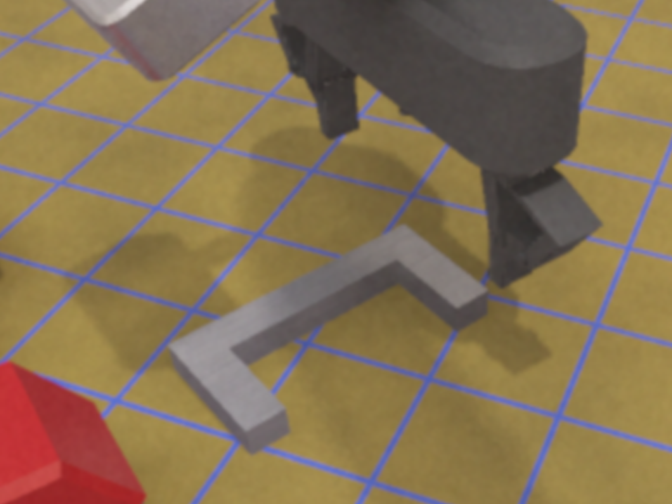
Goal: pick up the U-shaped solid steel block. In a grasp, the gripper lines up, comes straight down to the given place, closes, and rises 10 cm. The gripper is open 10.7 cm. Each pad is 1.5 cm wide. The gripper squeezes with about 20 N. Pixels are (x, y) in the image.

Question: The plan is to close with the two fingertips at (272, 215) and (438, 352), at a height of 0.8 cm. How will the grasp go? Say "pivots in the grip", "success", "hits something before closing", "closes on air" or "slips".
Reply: success
